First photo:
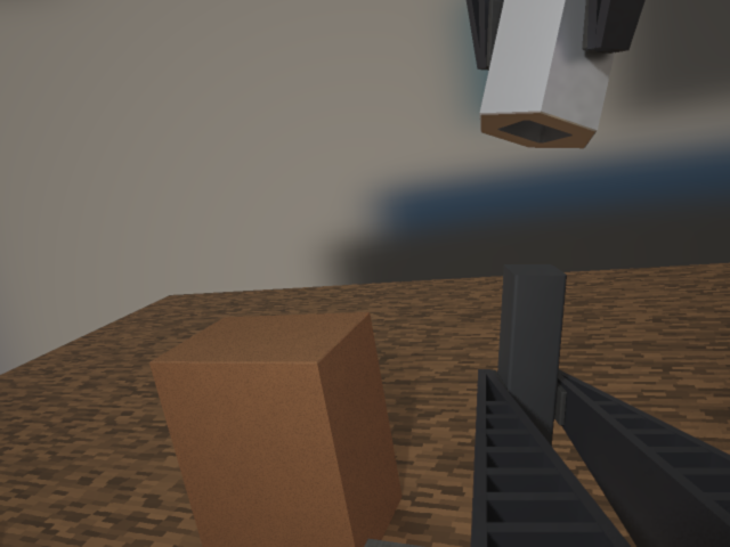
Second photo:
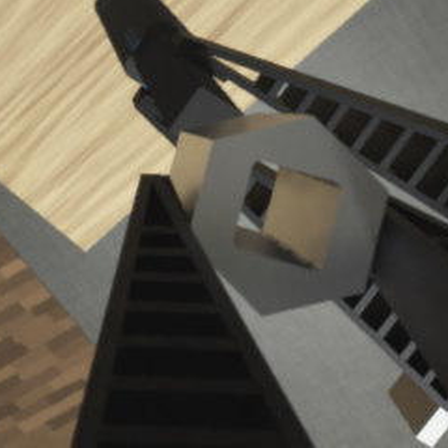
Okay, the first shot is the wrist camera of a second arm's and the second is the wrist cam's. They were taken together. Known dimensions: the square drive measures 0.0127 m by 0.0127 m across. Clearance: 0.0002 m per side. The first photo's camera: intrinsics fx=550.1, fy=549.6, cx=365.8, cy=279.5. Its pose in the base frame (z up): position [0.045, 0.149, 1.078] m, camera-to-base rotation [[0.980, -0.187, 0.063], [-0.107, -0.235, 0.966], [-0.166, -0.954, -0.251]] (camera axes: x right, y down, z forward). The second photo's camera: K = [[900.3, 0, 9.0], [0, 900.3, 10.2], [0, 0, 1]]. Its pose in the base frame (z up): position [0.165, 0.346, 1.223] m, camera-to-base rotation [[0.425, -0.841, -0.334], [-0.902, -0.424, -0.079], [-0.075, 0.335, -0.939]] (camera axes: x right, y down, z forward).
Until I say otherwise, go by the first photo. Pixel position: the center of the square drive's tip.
(534, 269)
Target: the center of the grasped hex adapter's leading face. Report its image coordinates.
(534, 132)
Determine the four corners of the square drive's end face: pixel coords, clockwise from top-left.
(503, 264), (551, 264), (568, 275), (514, 275)
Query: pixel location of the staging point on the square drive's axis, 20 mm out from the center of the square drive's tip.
(540, 189)
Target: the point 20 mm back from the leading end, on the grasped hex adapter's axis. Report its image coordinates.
(552, 49)
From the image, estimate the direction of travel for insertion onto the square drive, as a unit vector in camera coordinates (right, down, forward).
[0.00, 0.97, 0.24]
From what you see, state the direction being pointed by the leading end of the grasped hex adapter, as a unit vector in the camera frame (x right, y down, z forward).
[-0.21, 0.98, 0.03]
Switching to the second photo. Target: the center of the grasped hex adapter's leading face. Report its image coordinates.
(236, 188)
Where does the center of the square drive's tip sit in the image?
(207, 123)
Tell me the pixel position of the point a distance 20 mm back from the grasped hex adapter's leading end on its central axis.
(258, 200)
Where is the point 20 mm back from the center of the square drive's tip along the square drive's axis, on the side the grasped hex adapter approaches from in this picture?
(228, 154)
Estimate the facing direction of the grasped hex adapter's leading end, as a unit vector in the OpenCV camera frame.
[0.07, 0.10, 0.99]
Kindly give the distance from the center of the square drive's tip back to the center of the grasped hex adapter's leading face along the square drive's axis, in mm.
33.4
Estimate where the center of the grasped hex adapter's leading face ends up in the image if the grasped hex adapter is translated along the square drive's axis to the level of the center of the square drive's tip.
(200, 131)
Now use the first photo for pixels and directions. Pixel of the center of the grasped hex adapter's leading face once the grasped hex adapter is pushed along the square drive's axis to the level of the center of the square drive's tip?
(524, 269)
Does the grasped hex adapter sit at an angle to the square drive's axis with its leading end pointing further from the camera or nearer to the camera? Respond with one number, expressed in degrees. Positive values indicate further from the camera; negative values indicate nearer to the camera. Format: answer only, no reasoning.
-15
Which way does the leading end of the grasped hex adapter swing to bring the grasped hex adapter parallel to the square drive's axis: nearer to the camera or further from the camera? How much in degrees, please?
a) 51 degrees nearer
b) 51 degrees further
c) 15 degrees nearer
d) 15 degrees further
d
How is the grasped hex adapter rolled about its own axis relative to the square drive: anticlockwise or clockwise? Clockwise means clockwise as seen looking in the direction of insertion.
anticlockwise
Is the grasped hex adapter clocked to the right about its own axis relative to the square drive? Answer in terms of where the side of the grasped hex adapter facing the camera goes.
yes
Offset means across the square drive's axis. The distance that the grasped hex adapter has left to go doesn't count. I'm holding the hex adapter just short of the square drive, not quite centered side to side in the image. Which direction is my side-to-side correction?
Rightward.
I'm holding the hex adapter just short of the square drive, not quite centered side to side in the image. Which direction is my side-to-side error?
Leftward.
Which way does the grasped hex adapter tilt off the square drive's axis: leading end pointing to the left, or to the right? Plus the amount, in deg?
8 degrees left
